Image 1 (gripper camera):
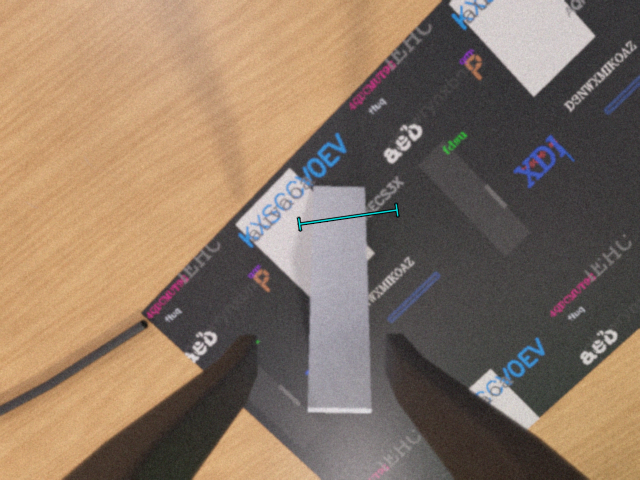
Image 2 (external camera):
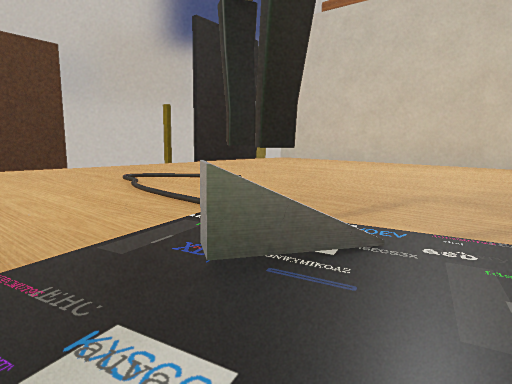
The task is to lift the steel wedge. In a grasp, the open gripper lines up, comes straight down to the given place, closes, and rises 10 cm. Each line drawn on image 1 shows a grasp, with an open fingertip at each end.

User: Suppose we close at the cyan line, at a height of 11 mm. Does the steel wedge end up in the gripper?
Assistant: No
